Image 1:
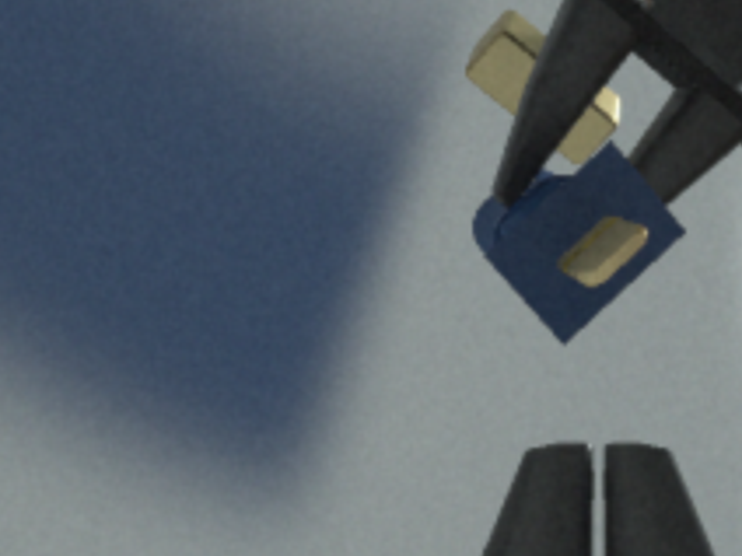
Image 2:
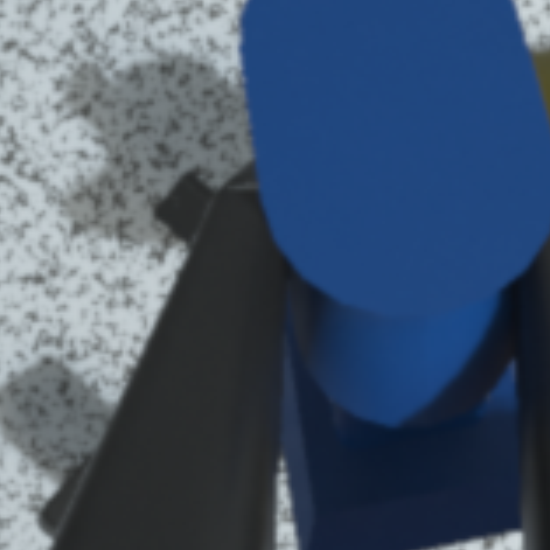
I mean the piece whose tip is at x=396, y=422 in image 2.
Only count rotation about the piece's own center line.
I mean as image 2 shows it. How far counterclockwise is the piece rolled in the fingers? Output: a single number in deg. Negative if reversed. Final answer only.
11

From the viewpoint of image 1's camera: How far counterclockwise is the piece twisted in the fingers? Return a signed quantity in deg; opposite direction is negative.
-11

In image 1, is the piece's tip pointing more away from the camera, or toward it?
toward
